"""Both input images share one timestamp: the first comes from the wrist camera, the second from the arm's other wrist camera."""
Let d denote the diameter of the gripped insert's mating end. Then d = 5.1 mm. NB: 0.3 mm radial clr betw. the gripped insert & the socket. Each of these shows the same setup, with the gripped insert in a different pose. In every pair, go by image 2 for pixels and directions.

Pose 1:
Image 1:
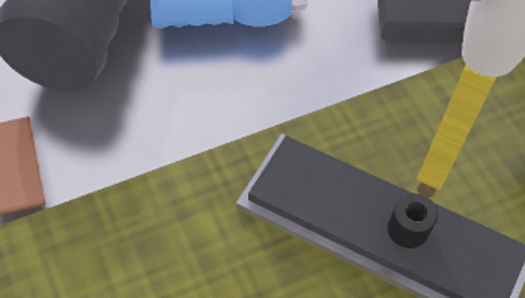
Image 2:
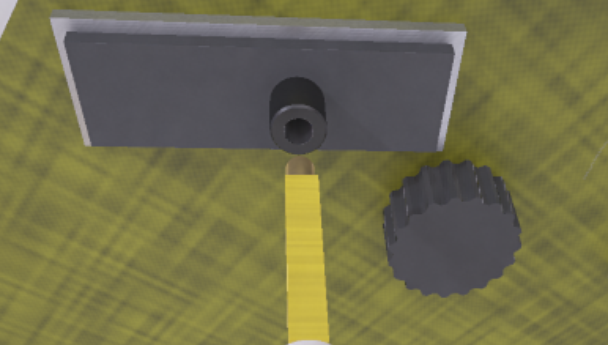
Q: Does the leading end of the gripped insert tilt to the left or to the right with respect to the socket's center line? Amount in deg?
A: 0.0 degrees
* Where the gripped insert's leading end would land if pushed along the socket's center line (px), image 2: [298, 131]

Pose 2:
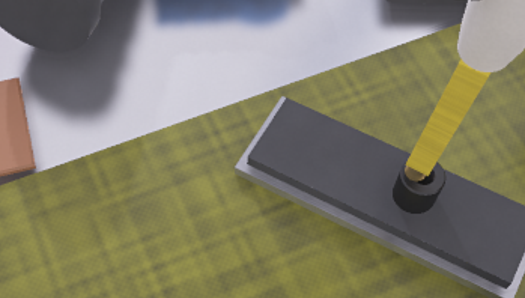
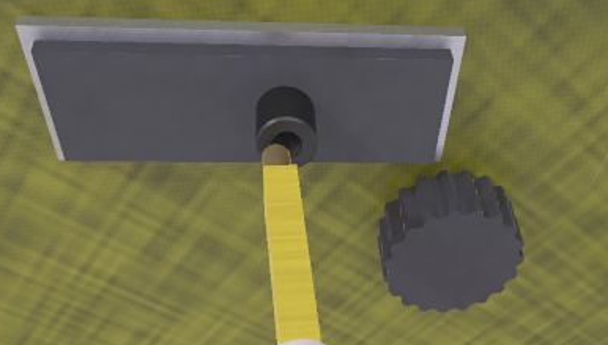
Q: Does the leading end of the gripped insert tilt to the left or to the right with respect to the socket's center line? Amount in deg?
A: 3.0 degrees left
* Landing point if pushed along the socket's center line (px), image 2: [275, 151]

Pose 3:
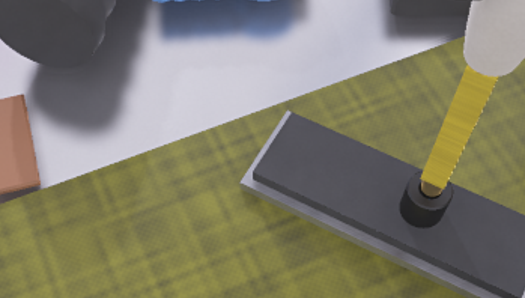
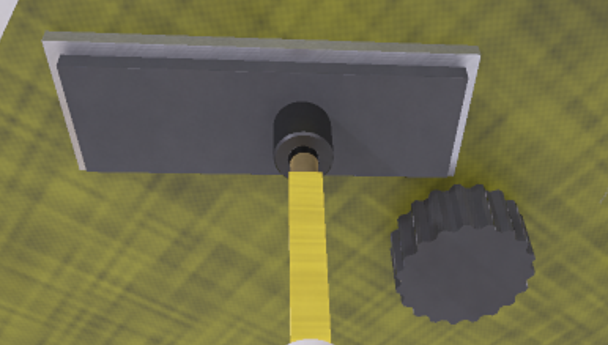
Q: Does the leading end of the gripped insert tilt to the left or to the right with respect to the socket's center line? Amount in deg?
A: 0.4 degrees right
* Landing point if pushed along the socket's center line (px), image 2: [304, 160]
